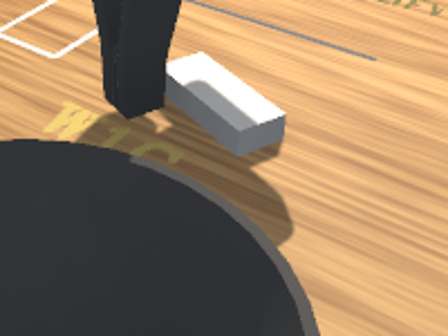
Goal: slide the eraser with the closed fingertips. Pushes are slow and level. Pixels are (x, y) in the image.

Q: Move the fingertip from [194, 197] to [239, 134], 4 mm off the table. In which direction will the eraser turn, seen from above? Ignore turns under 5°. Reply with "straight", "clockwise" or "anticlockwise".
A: anticlockwise
